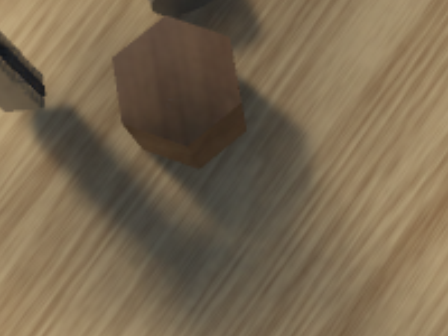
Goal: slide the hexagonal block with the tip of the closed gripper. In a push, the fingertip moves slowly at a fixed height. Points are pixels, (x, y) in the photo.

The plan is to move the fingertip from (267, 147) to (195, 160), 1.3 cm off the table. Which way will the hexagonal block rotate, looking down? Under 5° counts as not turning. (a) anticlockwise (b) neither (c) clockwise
c
